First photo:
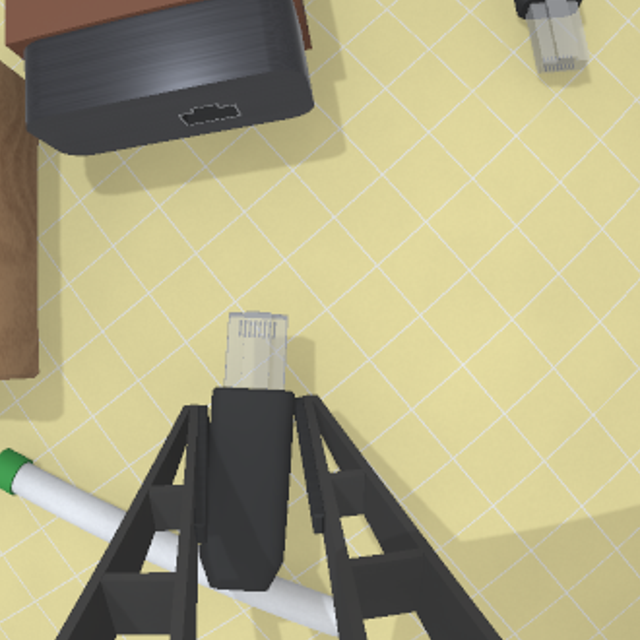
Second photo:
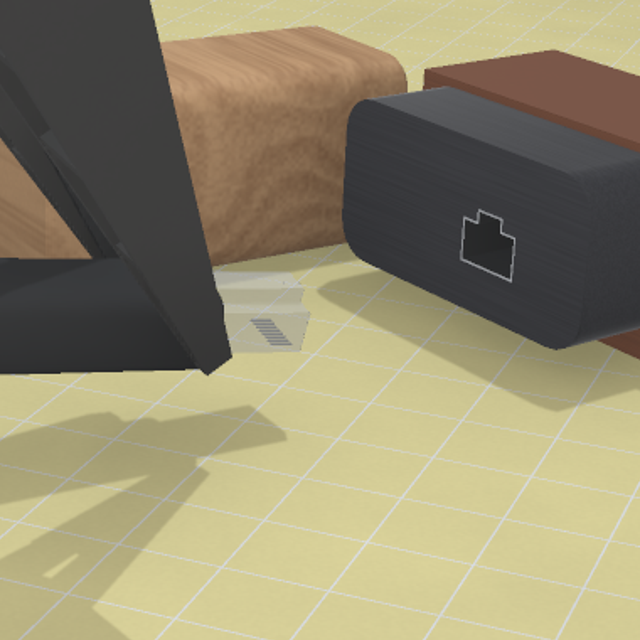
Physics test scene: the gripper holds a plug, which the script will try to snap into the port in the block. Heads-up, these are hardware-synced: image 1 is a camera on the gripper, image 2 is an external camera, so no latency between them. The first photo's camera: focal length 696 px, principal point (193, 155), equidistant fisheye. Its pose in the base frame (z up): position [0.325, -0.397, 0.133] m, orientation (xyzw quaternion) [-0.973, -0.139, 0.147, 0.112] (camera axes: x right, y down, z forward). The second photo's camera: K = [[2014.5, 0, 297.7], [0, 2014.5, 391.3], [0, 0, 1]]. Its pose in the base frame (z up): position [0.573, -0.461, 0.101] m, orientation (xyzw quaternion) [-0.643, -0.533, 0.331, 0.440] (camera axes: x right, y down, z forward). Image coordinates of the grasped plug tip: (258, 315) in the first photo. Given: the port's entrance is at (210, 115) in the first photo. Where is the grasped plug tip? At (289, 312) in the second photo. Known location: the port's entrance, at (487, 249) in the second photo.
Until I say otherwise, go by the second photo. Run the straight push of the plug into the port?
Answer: Not yet. Swing the plug's back end 10.5 degrees toward the bottom of the picture and 4.7 degrees nearer to the camera, pivoting on its tip. Turn it 10.7 degrees anticlockwise, as seen from its back end. Shift the plug 3 mm toward the top of the picture and 4 mm further from the camera. Then slide it straight in.
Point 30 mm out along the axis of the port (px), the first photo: (226, 253)
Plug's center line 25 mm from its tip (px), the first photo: (250, 440)
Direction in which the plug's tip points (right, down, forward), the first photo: [0.08, -0.92, 0.38]
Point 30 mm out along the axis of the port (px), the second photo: (341, 281)
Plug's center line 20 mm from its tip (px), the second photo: (167, 314)
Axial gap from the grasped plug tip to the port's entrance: 43 mm
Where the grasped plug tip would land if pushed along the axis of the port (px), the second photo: (507, 263)
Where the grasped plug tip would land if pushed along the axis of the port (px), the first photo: (232, 112)
